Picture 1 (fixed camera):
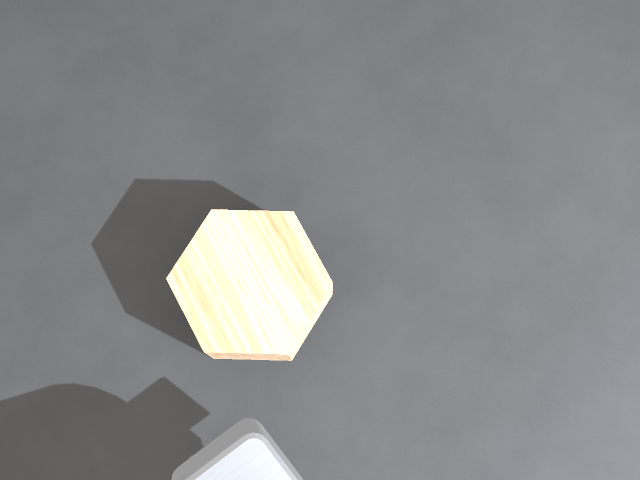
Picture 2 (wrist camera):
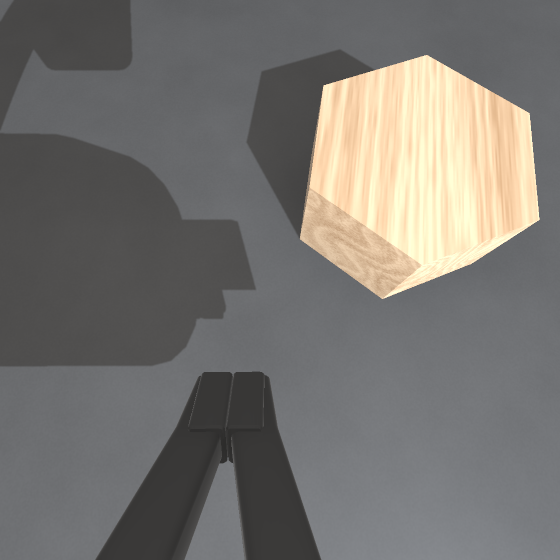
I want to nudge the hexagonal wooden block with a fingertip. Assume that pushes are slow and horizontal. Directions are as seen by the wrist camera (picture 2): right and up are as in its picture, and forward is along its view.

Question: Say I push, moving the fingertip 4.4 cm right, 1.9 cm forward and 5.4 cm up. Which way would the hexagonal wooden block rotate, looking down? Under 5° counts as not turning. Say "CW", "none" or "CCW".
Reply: none
